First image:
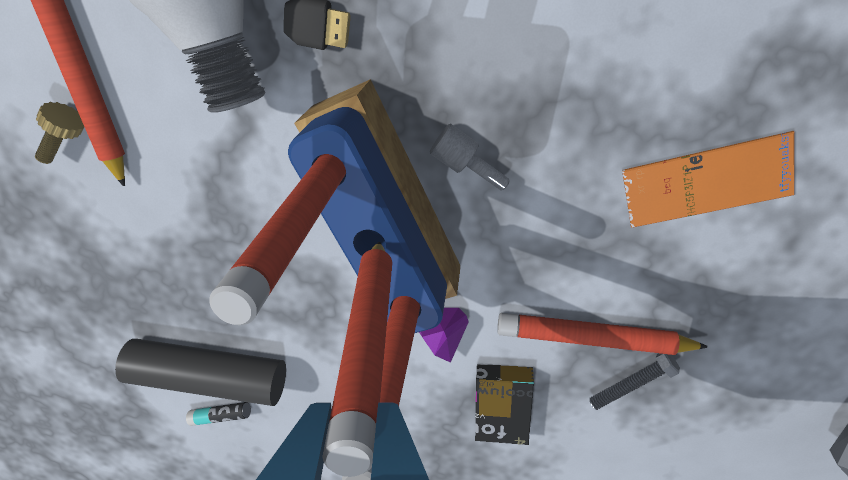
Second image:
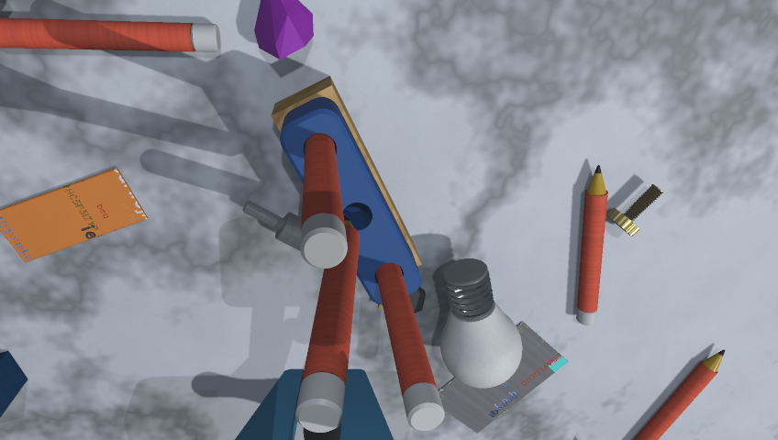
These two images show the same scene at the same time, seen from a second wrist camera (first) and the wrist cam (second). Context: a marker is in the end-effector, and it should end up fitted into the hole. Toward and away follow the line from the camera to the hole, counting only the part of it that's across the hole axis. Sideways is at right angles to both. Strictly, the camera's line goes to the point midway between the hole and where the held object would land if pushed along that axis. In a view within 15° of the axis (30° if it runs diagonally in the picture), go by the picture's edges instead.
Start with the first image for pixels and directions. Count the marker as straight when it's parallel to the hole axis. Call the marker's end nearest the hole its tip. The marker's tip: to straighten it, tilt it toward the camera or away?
Toward, by 5°.

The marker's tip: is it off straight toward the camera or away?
Away, by 5°.

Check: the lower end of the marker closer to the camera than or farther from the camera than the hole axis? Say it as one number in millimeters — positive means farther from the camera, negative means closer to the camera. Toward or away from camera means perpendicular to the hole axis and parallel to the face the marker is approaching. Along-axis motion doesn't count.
-2.5

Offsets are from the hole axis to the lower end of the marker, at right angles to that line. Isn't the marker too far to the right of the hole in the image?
Yes

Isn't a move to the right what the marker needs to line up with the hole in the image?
No

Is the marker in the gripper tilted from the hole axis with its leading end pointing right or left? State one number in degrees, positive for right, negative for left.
-6

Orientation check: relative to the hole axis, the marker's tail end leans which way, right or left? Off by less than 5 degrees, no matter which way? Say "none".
Right
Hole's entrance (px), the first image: (369, 244)
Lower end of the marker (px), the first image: (379, 243)
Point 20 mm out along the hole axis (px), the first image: (358, 270)
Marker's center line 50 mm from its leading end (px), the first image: (369, 314)
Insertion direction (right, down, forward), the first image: [0.13, -0.50, 0.86]
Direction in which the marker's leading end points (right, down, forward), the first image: [0.00, -0.46, 0.89]
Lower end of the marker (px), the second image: (347, 219)
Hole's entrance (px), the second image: (357, 216)
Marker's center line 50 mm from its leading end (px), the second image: (338, 284)
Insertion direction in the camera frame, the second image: [-0.13, -0.42, 0.90]
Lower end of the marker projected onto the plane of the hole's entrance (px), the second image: (347, 219)
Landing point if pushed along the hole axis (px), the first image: (379, 242)

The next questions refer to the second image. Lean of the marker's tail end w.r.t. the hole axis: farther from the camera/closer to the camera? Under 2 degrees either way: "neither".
neither

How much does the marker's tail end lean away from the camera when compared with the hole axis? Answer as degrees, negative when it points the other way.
1
